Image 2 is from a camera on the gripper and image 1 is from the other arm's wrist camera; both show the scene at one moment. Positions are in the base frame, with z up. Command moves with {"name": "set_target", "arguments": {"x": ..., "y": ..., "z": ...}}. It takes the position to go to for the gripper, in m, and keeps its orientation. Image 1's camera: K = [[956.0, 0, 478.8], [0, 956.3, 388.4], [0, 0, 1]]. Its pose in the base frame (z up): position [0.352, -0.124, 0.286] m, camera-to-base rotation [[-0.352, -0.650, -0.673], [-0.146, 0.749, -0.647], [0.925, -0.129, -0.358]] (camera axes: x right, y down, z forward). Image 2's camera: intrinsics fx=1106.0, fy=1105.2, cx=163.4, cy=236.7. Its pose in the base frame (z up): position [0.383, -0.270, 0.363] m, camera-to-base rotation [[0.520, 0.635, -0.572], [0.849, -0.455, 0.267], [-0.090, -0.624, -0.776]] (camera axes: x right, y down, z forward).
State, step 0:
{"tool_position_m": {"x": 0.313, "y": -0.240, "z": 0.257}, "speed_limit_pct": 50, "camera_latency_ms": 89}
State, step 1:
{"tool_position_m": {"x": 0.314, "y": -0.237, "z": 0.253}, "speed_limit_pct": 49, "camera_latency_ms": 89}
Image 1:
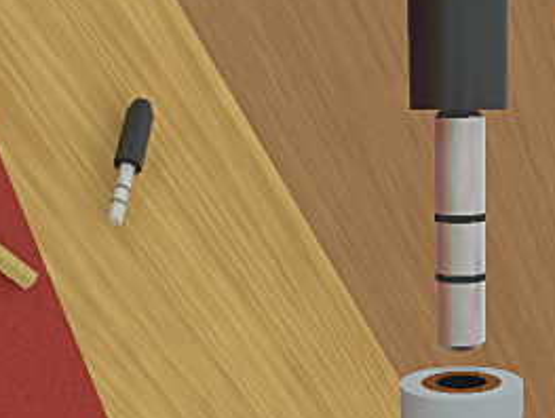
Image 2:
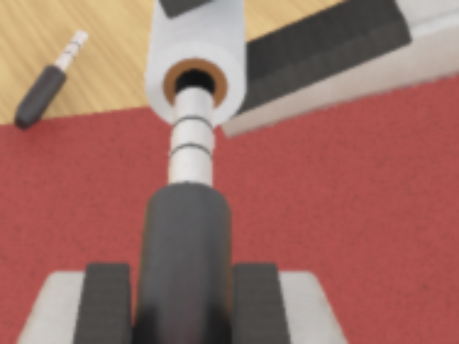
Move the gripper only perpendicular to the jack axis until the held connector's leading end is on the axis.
{"name": "set_target", "arguments": {"x": 0.314, "y": -0.237, "z": 0.253}}
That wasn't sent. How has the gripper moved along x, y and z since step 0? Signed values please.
{"x": 0.001, "y": 0.003, "z": -0.004}
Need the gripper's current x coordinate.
0.314
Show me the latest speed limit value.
49%
